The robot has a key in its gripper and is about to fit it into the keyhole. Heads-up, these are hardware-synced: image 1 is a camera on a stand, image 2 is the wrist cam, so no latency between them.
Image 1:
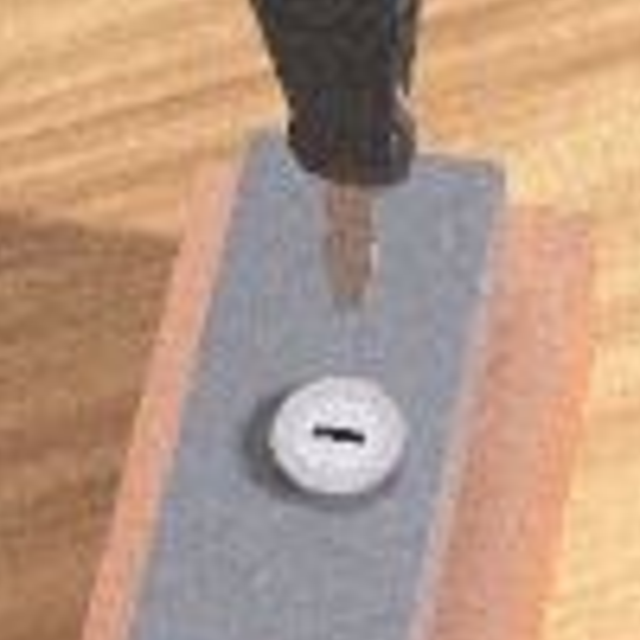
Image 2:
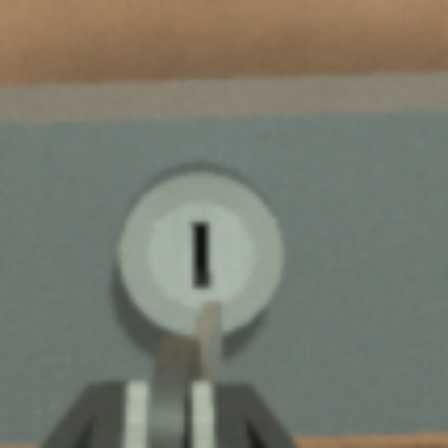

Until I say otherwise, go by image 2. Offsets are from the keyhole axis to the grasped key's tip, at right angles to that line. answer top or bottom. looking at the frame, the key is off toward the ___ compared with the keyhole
top
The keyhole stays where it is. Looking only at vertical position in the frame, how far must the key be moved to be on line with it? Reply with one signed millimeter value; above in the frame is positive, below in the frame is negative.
-2.7 mm
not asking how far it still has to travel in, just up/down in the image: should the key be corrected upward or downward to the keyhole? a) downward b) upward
a
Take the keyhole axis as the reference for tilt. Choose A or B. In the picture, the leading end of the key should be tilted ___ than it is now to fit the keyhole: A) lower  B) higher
B
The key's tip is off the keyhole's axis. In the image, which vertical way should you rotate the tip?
Up
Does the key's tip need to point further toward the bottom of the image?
No
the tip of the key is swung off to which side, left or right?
right
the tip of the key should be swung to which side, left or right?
left
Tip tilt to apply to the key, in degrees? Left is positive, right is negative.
+6°
